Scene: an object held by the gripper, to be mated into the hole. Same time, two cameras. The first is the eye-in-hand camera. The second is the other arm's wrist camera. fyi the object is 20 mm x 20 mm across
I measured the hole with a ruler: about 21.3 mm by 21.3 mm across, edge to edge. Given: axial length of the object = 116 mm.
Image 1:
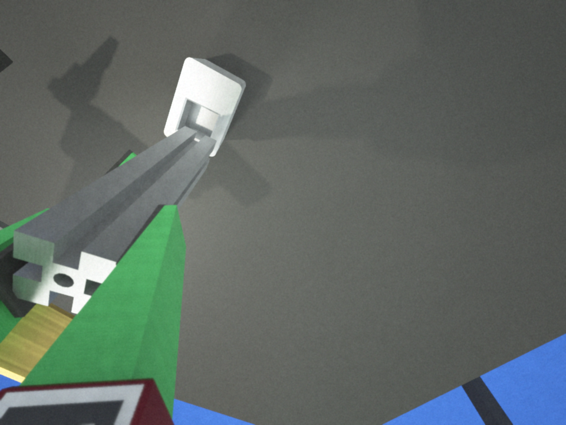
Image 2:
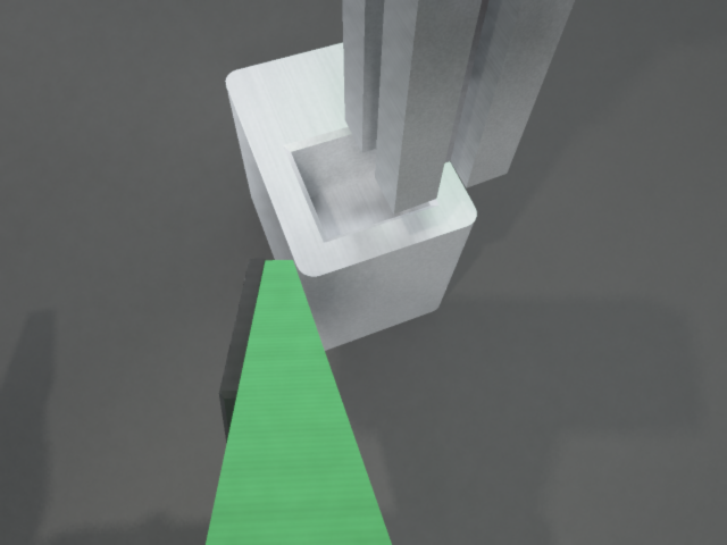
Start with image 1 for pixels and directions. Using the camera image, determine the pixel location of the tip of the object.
[196, 148]

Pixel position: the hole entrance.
[197, 122]

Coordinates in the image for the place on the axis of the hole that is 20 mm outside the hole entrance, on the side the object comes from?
[189, 129]

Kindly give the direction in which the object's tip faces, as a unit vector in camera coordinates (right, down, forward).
[-0.03, -0.47, 0.88]

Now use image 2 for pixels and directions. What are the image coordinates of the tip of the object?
[424, 146]

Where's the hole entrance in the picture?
[359, 174]

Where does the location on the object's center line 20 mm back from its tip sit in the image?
[439, 53]

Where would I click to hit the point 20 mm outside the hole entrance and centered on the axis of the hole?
[364, 105]

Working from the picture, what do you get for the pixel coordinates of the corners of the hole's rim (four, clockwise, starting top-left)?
[290, 148], [388, 119], [431, 202], [327, 236]

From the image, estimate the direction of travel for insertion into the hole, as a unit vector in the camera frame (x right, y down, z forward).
[-0.05, 0.43, 0.90]

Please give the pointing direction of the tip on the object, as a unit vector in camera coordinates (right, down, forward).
[-0.01, 0.44, 0.90]

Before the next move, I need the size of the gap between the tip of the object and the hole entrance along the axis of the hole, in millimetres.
18.1 mm

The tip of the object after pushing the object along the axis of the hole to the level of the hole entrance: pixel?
[411, 204]

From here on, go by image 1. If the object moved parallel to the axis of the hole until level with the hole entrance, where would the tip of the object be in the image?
[202, 140]

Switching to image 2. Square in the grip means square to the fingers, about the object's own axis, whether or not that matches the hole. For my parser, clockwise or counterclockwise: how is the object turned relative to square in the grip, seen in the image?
clockwise

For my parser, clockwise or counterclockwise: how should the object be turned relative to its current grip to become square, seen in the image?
counterclockwise

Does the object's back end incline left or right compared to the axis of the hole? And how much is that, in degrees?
left, 2°

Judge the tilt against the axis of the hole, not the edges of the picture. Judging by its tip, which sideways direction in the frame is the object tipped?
Right

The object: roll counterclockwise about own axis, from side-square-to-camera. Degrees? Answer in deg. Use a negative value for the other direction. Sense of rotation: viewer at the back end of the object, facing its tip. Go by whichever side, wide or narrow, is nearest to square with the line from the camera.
33

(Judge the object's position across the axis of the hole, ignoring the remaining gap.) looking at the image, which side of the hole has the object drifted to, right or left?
right

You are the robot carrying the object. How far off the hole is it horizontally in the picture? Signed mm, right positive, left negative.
+10.7 mm

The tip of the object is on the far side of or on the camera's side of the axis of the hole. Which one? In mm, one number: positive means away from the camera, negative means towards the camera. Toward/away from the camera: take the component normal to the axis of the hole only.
-5.2

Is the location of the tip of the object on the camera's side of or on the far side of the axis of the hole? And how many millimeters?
camera's side, 5.2 mm

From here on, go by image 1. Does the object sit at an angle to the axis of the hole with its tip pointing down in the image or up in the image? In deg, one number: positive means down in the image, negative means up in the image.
1

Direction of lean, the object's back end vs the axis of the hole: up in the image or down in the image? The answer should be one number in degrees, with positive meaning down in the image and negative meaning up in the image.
-1

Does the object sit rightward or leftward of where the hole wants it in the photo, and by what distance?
Rightward, 1.5 mm
